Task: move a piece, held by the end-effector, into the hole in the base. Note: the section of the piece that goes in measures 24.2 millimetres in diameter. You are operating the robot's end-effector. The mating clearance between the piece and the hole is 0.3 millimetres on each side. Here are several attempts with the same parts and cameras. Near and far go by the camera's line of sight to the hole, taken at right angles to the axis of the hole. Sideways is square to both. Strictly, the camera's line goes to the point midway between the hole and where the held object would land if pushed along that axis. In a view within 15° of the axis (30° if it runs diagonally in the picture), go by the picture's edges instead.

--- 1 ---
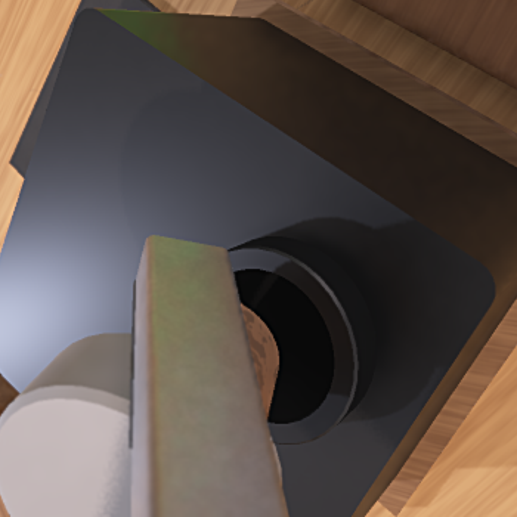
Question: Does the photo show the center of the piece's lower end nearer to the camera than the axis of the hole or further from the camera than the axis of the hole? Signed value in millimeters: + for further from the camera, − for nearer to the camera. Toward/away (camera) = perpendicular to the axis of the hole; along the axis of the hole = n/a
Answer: +2.4
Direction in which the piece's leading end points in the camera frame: [0.37, -0.37, 0.85]

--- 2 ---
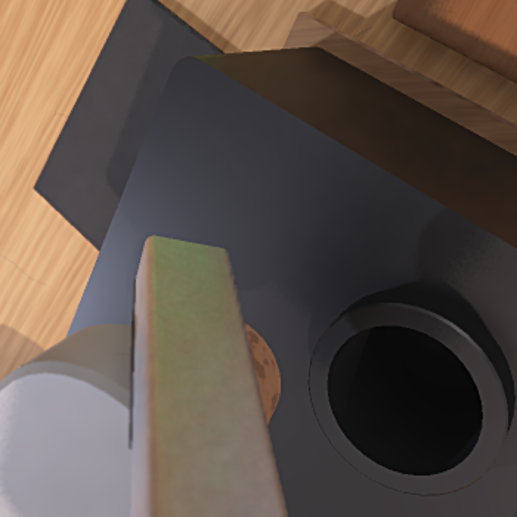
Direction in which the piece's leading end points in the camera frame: [0.48, -0.23, 0.85]

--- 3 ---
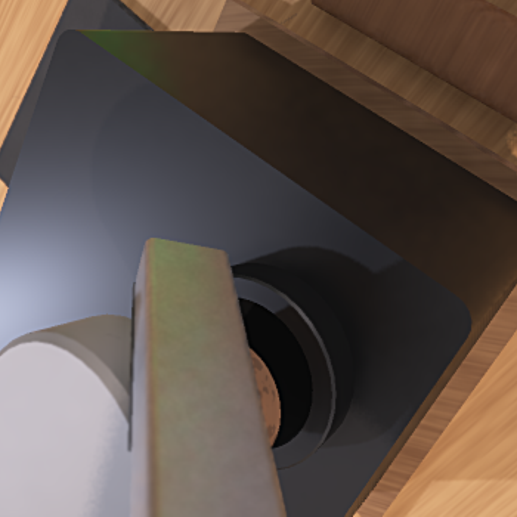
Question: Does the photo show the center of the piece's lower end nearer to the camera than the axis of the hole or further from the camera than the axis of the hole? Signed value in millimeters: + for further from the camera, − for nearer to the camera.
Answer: -0.1
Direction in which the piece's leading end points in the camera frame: [0.61, -0.04, 0.79]
